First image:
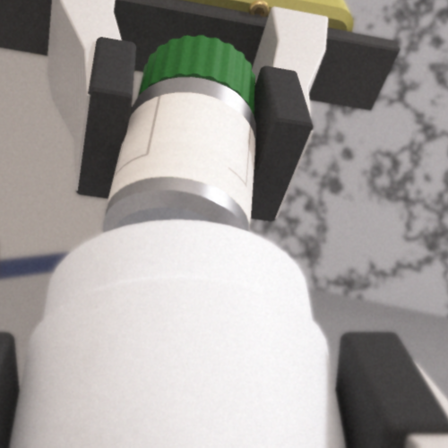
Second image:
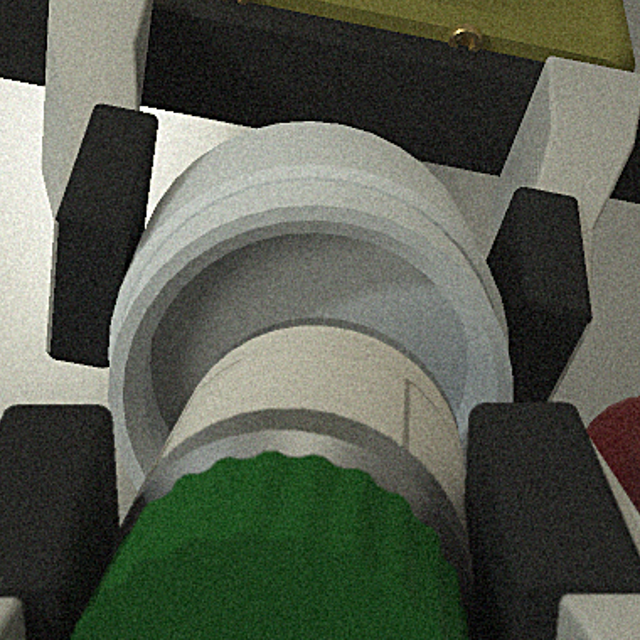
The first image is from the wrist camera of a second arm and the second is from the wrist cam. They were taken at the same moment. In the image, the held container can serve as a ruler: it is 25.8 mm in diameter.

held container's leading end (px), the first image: (173, 247)
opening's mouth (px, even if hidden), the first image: (177, 305)
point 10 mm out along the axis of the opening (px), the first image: (177, 257)
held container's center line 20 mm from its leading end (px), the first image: (186, 163)
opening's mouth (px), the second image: (310, 400)
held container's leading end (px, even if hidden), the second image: (322, 444)
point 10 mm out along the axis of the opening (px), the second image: (312, 444)
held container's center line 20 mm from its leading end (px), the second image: (301, 541)
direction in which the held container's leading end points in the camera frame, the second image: [0.10, -0.17, 0.98]
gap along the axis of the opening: 11.4 mm
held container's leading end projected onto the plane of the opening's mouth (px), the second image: (319, 393)
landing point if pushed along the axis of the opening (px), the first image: (173, 302)
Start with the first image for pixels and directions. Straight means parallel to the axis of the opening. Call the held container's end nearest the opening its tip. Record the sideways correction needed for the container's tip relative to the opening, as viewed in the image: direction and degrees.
Right, 7°
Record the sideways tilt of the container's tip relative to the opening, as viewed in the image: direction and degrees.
Left, 7°
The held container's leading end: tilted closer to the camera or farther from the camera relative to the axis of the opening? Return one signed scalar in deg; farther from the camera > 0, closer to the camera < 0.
4
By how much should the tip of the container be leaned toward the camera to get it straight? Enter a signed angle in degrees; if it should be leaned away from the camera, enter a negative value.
4°
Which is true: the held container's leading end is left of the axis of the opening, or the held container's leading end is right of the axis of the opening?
left
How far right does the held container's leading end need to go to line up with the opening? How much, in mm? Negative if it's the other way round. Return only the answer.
0.7
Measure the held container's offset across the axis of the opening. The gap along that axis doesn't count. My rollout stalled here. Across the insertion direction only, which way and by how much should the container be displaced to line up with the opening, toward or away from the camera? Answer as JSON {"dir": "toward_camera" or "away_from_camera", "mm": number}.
{"dir": "away_from_camera", "mm": 0.9}
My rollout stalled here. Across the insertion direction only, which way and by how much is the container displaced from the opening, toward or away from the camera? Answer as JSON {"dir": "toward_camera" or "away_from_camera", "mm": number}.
{"dir": "toward_camera", "mm": 0.9}
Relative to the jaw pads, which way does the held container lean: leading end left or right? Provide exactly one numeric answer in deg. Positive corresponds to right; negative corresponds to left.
-6
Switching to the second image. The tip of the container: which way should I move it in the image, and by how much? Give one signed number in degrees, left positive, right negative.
6°
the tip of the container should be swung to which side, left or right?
left
